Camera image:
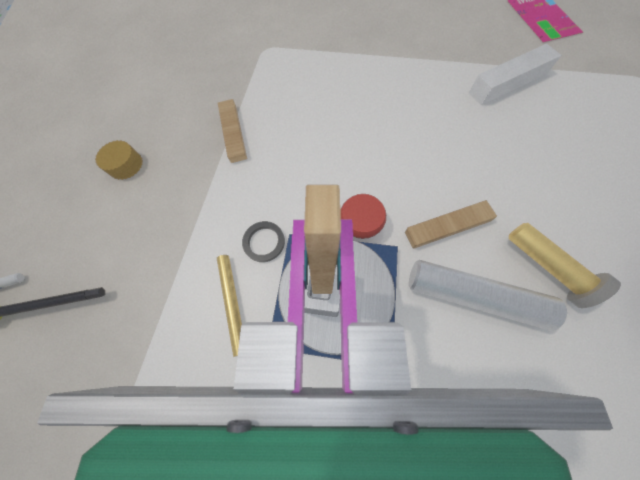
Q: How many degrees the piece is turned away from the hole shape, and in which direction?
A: 8° counterclockwise
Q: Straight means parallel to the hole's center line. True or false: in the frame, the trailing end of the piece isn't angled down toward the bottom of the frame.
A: True
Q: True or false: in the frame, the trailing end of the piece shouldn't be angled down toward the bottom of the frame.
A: False
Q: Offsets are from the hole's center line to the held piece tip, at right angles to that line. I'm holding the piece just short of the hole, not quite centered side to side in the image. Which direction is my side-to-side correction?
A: Leftward.
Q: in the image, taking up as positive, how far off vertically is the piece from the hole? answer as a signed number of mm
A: -1 mm
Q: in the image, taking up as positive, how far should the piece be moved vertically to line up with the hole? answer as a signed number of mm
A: +1 mm
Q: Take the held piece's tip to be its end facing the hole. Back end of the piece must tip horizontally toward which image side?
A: Left
